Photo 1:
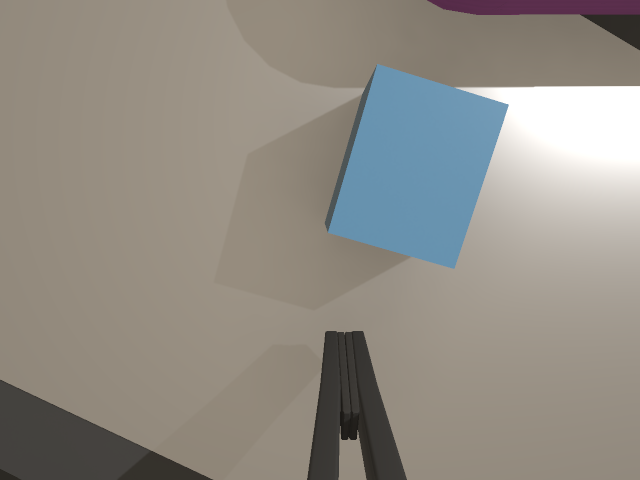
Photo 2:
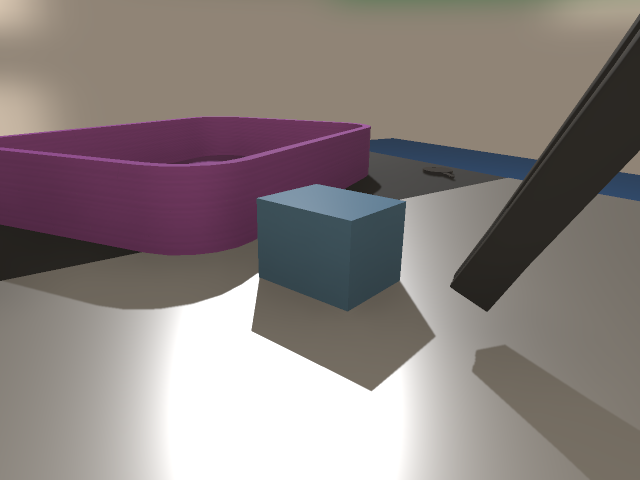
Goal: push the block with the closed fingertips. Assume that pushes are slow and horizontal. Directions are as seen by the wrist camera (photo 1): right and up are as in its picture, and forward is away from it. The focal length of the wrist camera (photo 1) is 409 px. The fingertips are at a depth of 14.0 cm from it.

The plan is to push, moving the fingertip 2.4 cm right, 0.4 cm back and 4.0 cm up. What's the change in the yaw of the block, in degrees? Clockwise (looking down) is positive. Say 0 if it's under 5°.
-19

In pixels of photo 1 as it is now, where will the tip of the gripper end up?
(418, 228)

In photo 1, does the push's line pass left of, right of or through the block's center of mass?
Right of it
